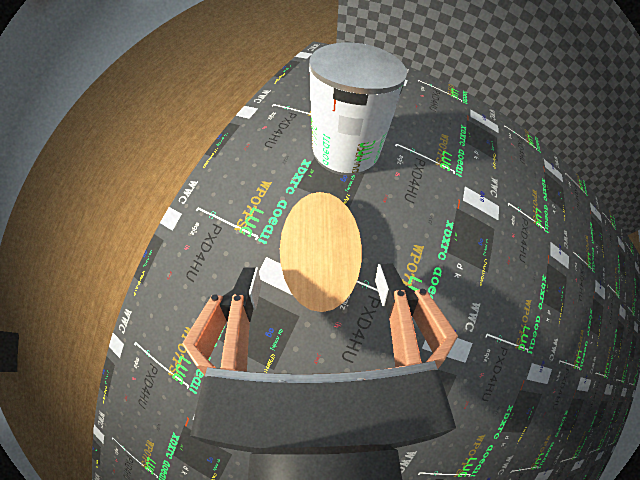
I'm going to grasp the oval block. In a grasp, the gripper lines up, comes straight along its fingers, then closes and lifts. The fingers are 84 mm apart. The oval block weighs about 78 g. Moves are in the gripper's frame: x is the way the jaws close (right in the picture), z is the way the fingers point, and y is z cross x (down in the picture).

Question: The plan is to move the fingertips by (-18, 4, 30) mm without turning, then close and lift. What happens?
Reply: A finger hits the oval block on the way in.

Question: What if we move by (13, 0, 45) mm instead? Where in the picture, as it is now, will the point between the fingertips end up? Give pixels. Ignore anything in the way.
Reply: (332, 240)

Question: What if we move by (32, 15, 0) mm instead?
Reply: (361, 288)
